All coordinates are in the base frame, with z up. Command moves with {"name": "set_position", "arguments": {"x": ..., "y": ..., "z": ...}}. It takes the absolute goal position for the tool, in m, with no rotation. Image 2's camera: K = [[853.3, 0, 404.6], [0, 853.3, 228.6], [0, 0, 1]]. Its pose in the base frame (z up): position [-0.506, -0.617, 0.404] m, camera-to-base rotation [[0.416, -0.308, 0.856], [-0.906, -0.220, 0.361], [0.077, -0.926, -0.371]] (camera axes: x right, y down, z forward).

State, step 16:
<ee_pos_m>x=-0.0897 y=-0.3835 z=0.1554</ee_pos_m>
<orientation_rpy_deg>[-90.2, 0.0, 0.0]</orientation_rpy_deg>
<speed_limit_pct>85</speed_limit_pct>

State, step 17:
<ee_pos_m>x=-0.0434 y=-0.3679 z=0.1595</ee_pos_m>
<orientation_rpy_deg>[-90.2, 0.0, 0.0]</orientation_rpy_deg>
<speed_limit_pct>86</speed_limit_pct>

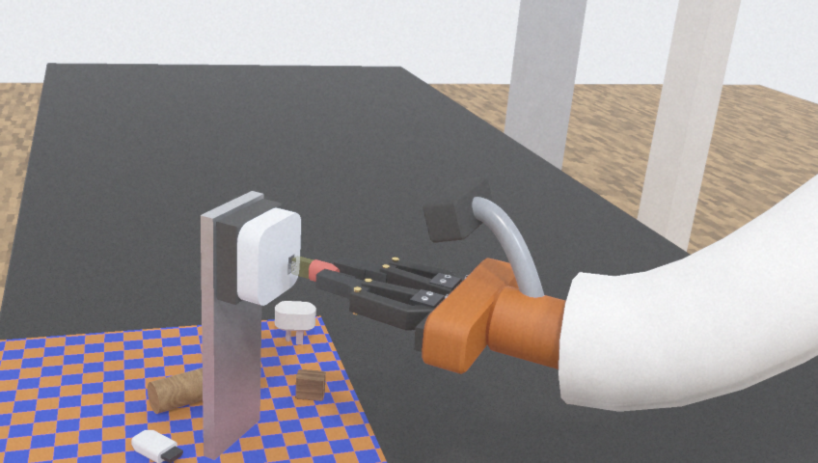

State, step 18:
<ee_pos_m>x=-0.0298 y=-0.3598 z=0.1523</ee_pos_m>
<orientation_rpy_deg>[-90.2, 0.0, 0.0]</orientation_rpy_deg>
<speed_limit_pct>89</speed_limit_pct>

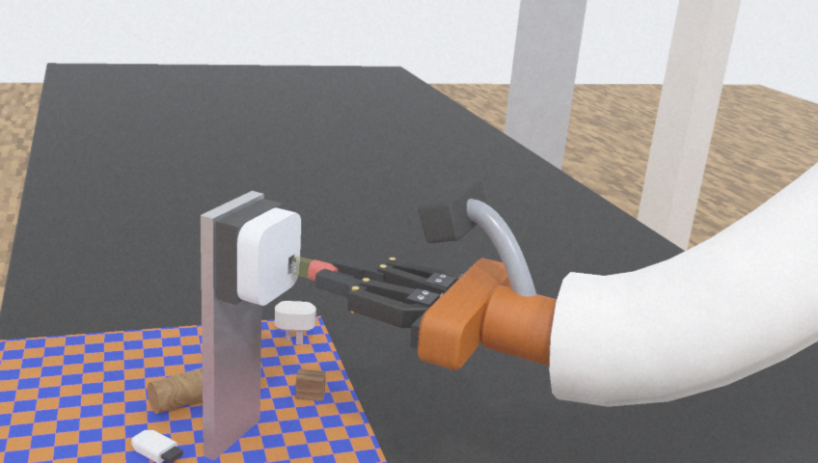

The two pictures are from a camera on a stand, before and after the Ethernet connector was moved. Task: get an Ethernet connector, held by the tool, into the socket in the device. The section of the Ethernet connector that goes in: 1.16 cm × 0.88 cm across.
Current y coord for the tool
-0.3598

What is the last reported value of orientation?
[-90.2, 0.0, 0.0]
